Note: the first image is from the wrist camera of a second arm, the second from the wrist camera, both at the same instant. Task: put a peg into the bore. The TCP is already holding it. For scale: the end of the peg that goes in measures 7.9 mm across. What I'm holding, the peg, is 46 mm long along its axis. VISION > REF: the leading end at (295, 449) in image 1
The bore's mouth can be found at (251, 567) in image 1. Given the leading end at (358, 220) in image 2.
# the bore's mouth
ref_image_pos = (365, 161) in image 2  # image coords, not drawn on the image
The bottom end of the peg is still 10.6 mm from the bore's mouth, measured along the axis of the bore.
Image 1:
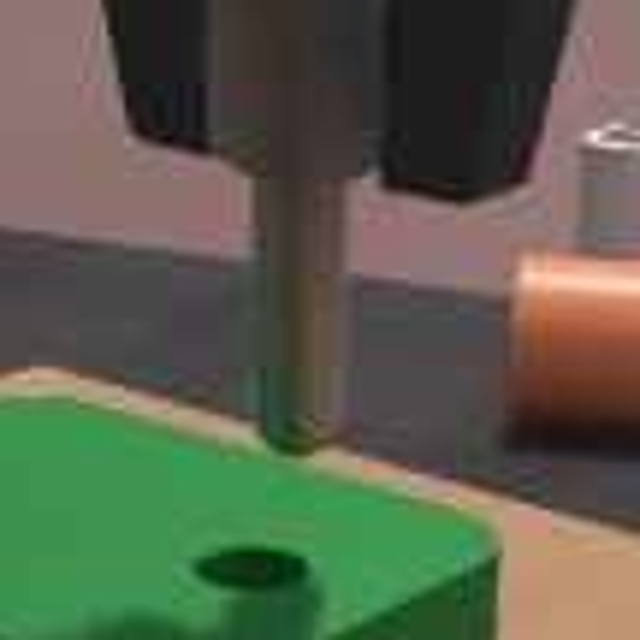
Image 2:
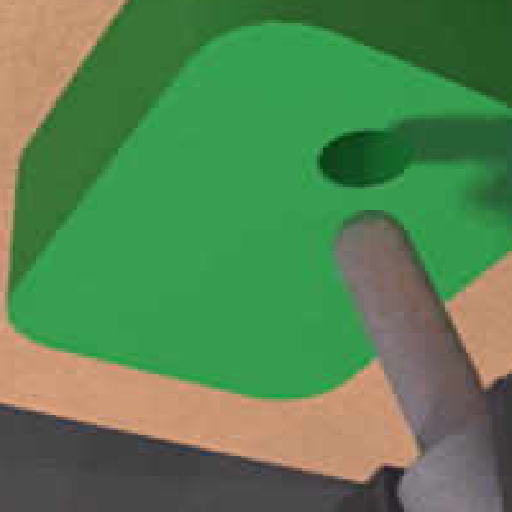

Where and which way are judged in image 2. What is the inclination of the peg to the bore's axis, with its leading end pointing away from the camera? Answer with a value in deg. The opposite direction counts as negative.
1
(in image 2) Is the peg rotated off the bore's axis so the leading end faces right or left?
Left
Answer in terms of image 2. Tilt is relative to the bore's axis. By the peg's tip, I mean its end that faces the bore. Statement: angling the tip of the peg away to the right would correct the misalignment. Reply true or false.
true
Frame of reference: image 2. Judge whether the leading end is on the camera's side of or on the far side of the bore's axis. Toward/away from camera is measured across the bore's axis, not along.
Camera's side
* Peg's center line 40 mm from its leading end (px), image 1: (304, 7)
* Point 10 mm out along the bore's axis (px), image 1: (251, 459)
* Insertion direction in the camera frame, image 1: [-0.05, 0.88, 0.47]
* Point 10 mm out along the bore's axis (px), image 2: (373, 236)
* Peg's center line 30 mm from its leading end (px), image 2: (476, 469)
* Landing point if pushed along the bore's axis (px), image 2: (350, 139)
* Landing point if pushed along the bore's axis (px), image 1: (295, 562)
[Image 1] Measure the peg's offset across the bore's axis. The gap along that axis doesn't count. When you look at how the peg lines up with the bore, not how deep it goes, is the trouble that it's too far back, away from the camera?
Yes
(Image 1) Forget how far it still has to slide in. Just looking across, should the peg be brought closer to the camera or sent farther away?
closer
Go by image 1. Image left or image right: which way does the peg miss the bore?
Image right
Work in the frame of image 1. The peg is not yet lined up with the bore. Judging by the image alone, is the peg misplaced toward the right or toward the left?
Toward the right
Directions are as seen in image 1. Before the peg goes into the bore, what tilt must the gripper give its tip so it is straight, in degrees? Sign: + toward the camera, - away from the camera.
+16°
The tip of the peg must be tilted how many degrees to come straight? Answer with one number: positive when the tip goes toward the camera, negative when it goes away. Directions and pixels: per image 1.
+16°
